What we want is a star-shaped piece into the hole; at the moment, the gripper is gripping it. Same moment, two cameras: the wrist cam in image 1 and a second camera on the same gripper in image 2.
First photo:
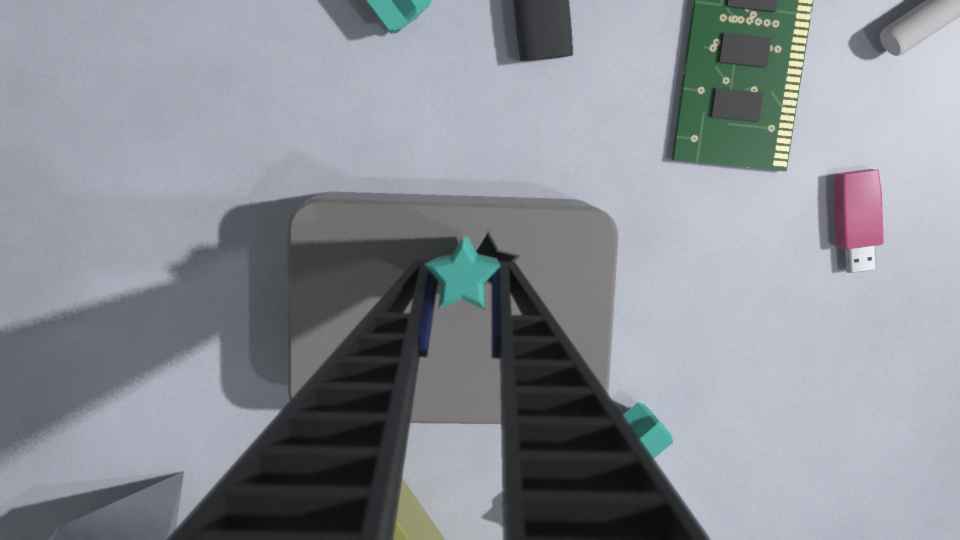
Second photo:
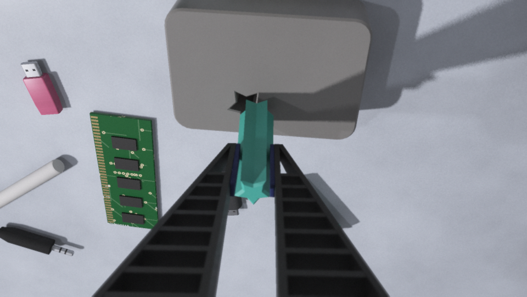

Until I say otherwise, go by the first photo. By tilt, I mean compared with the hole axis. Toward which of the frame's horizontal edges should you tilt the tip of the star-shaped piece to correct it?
Toward the top edge
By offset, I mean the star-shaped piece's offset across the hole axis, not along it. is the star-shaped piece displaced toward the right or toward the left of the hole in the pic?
toward the left
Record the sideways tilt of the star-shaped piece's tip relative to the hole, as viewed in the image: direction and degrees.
Right, 4°
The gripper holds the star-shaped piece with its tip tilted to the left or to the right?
The tip is tilted to the right.
